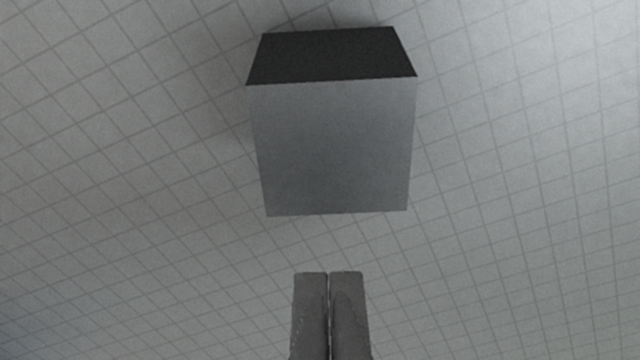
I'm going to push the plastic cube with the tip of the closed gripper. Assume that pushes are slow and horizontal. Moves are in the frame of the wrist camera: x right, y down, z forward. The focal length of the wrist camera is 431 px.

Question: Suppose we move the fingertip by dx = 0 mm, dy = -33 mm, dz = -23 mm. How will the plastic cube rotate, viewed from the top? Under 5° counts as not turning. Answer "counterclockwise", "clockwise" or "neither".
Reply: neither

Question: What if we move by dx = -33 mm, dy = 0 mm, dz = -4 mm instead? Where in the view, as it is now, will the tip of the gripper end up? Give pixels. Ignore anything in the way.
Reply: [210, 291]

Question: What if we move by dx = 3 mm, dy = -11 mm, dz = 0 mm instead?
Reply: [338, 248]

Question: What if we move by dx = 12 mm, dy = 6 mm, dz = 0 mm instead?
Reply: [370, 310]
